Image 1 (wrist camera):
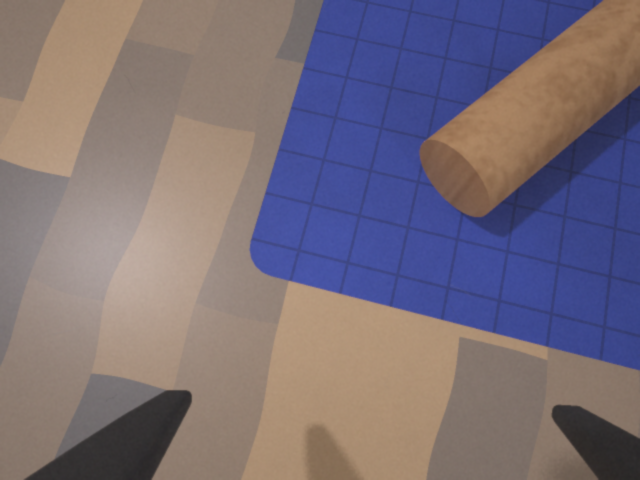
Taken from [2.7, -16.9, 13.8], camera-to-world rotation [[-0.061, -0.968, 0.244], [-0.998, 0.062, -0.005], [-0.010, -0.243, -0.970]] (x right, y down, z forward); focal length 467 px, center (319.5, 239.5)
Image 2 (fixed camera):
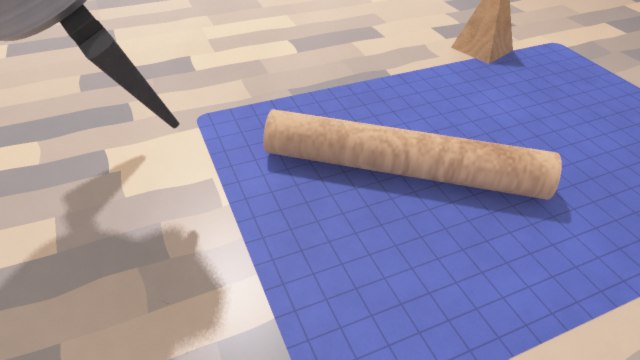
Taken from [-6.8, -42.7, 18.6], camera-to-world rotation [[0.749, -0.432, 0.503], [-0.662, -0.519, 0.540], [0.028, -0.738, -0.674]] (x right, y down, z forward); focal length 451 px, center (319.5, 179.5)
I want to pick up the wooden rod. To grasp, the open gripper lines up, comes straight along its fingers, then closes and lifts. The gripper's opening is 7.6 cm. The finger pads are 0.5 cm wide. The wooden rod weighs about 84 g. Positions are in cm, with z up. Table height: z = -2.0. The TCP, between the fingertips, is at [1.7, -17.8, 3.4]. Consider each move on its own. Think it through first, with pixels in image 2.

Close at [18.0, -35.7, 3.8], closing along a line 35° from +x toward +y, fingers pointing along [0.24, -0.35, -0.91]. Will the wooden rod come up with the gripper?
Open fingertips: [562, 161] and [544, 87]
Their height above the table: 5.8 cm
Way in: clear.
Between the pads: nothing. They close 2.9 cm short of it.
Answer: No.

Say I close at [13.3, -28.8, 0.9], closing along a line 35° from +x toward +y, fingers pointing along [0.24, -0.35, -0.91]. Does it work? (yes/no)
Open fingertips: [394, 172] and [407, 104]
Their height above the table: 2.9 cm
Way in: clear.
The fingers overlap it by 0.3 cm from their tips.
They meet a corner or a slope.
That's too steep for friction to hold.
Answer: no

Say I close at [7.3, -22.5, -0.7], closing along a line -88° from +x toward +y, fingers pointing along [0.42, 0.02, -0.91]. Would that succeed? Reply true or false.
Open fingertips: [239, 120] and [309, 172]
Their height above the table: 1.3 cm
Way in: clear.
The fingers overlap it by 1.1 cm from their tips.
They meet a corner or a slope.
That's too steep for friction to hold.
Answer: false
